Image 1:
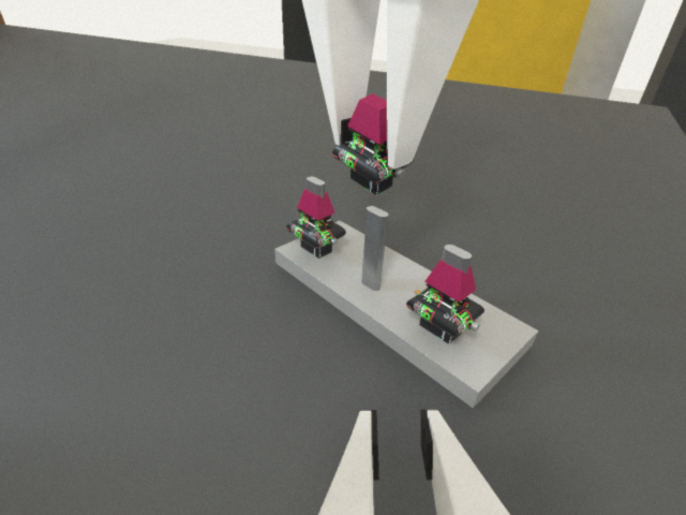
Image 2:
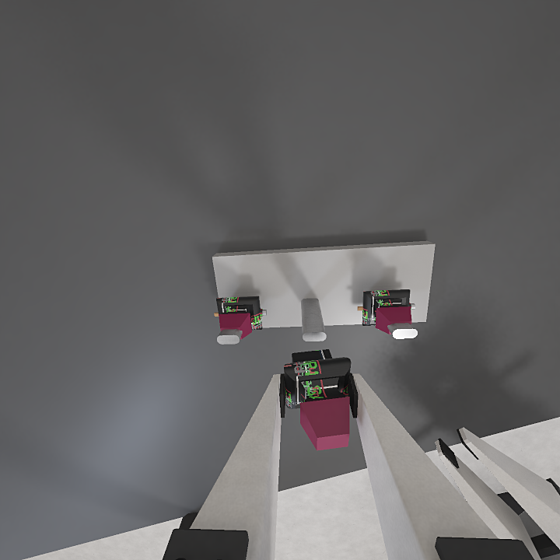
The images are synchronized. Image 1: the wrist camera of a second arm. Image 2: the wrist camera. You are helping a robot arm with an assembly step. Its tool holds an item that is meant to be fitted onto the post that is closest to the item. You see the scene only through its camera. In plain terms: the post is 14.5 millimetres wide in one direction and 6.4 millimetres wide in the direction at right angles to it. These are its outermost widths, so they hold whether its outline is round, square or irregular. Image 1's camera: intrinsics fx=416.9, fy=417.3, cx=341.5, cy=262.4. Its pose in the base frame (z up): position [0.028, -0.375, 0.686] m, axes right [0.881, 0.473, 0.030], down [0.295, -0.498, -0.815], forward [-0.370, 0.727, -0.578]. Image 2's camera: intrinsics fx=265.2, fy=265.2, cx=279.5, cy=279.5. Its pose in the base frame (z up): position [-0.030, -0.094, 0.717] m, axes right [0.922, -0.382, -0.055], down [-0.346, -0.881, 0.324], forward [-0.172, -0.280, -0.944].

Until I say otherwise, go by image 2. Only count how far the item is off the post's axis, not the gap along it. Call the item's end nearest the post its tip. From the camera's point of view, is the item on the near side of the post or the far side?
The far side.
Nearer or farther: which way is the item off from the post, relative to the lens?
Farther
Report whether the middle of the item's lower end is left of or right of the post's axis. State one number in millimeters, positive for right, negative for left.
-3.7
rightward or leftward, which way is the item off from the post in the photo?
leftward
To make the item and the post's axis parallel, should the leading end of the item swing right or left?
Right
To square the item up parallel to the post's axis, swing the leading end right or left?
Right
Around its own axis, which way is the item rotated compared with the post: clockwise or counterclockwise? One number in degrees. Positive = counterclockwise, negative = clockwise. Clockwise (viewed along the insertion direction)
-1
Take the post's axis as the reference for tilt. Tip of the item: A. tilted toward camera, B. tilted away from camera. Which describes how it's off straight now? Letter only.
A
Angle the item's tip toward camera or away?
away
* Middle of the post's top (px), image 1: (377, 211)
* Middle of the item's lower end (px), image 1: (371, 181)
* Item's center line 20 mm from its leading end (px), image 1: (373, 149)
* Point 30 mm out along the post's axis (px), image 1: (381, 160)
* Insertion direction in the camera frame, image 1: [-0.03, 0.82, 0.58]
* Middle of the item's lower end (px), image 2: (310, 359)
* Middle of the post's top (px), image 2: (314, 336)
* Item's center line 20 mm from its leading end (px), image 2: (318, 389)
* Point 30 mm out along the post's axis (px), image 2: (318, 368)
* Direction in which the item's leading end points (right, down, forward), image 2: [-0.10, -0.47, 0.87]
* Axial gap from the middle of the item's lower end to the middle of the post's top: 17.8 mm
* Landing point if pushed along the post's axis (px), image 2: (308, 341)
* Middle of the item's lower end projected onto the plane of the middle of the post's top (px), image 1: (368, 211)
